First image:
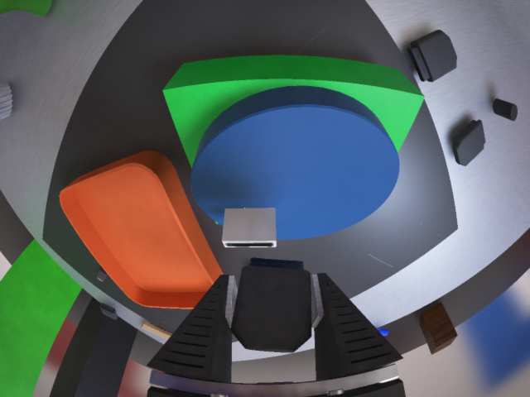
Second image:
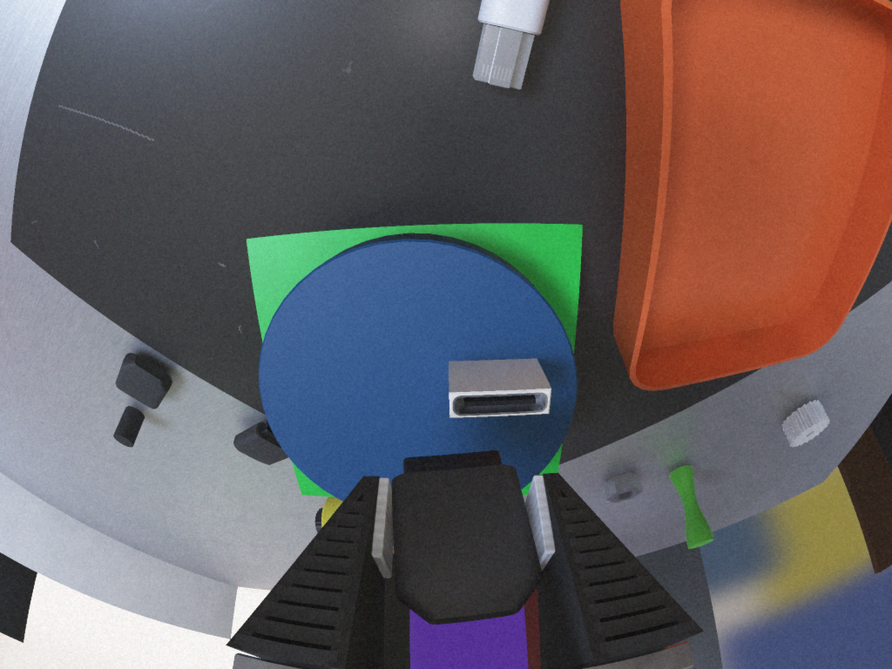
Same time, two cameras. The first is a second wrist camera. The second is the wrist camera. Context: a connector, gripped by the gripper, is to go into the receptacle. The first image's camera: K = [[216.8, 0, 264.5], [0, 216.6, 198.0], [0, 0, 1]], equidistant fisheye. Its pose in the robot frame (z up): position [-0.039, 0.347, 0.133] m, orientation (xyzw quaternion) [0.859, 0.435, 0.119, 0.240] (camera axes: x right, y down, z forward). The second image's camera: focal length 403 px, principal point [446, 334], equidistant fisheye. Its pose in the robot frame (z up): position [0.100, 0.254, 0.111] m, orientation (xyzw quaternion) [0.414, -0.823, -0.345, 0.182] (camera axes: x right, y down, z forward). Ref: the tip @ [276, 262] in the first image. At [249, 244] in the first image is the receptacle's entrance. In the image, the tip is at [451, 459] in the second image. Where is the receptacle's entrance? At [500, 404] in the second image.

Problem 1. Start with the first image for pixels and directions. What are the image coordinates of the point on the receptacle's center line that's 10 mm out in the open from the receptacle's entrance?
[249, 263]

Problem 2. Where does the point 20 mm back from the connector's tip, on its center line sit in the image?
[273, 301]

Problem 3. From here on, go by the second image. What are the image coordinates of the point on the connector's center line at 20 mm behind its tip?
[461, 530]

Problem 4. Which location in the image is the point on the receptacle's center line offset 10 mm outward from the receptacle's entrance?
[505, 425]

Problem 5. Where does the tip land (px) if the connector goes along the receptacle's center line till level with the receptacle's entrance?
[450, 431]

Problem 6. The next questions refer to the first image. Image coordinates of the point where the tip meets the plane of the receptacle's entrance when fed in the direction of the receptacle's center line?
[276, 237]

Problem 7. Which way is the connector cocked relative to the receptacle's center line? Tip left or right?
right

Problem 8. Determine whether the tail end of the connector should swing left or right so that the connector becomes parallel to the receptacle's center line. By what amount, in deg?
6° right

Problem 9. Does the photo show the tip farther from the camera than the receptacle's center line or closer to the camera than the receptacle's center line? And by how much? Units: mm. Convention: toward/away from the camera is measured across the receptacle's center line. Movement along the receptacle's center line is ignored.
9 mm closer

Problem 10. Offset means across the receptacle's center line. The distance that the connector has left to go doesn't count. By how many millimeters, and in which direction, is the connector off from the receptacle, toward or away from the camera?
9 mm toward the camera

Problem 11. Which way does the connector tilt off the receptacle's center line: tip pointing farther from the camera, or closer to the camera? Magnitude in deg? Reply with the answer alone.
17° farther
